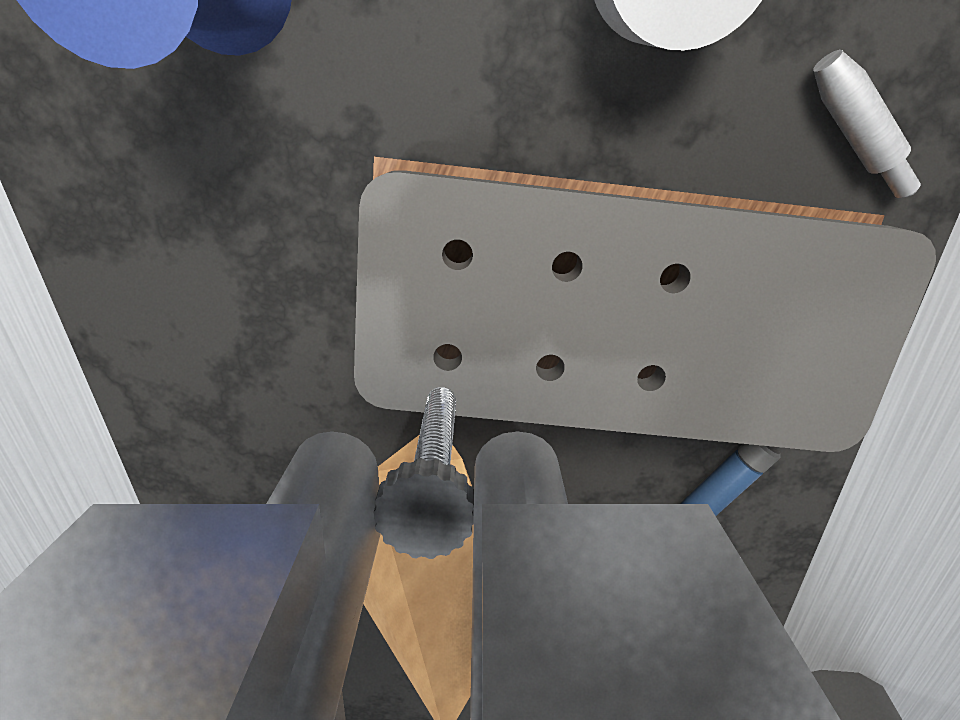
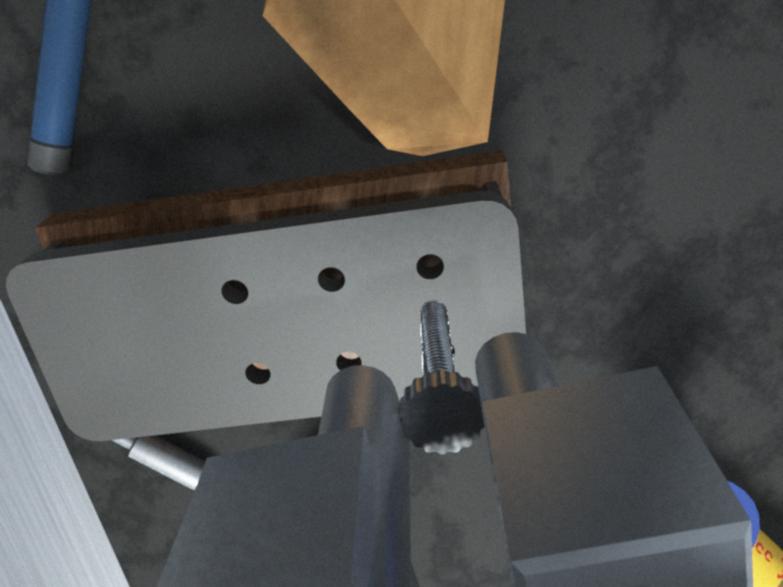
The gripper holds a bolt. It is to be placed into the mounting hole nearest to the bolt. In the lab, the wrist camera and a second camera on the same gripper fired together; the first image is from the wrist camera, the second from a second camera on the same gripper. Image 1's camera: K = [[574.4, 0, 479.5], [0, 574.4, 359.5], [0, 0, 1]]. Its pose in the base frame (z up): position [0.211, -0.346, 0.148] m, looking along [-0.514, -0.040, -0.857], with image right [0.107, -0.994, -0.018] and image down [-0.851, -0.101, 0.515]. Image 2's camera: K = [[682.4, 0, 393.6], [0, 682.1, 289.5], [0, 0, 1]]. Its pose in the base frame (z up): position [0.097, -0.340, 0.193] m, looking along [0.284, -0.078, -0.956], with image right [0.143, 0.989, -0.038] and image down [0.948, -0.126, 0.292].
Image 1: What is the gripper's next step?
It's lined up and straight, so push it straight in.
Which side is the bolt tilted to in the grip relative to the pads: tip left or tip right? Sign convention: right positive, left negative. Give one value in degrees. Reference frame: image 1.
0
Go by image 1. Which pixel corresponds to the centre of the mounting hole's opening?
(447, 357)
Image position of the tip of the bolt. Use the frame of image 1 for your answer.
(441, 399)
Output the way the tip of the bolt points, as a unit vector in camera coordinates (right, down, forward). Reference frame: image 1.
[0.00, -0.37, 0.93]
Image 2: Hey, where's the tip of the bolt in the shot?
(433, 311)
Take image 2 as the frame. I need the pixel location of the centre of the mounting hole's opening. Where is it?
(430, 266)
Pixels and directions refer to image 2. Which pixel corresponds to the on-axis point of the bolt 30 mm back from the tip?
(440, 391)
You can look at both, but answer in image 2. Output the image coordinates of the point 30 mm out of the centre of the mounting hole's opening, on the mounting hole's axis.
(434, 326)
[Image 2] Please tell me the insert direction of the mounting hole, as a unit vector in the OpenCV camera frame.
[0.01, -0.44, 0.90]
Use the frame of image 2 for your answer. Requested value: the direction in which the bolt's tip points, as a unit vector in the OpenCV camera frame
[0.01, -0.44, 0.90]
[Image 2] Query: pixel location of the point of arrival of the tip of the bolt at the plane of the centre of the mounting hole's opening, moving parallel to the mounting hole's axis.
(430, 266)
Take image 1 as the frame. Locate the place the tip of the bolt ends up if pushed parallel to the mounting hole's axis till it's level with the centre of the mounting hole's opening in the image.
(447, 357)
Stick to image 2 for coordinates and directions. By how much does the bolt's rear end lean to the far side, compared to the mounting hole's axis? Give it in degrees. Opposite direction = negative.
0
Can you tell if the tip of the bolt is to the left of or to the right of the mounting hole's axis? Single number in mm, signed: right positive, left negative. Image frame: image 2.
0.0
